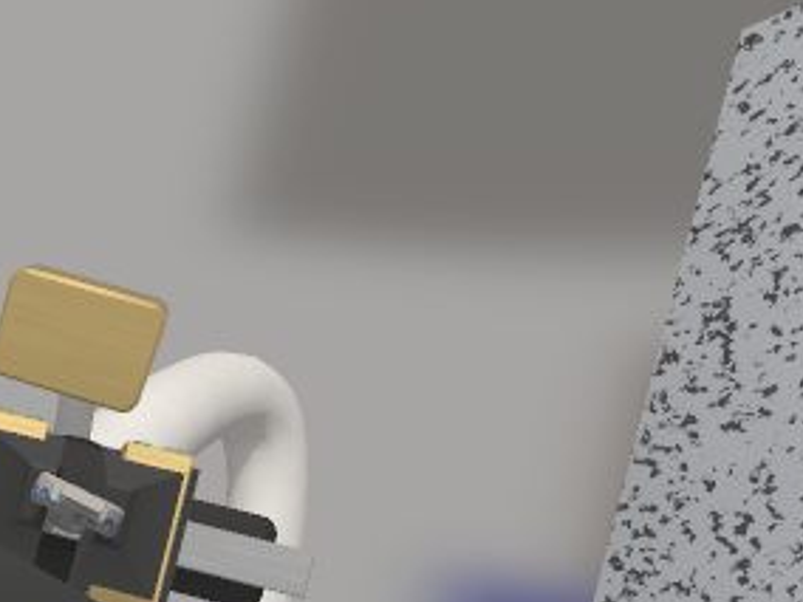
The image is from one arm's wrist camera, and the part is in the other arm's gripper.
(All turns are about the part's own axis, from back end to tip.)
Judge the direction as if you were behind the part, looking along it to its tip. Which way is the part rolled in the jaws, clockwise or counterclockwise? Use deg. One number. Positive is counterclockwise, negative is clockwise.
12
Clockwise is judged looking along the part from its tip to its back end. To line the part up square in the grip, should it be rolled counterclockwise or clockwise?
Counterclockwise
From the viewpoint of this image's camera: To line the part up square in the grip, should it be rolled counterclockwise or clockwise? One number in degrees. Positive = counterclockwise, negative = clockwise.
12
